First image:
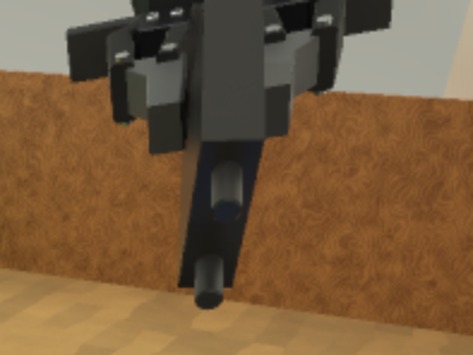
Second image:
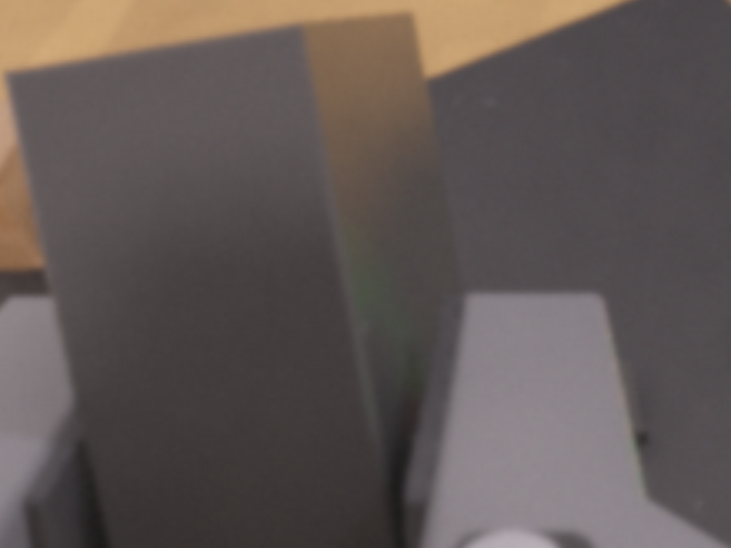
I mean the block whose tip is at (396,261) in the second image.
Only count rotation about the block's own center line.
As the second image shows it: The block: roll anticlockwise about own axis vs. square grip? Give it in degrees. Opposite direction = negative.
9
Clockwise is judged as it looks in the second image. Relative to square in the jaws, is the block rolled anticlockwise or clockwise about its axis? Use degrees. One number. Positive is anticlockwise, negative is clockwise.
9
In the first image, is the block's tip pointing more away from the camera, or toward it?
Toward
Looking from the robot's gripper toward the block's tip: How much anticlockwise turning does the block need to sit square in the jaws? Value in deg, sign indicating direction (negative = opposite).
-9
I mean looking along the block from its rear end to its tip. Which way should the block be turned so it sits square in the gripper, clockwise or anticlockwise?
Clockwise
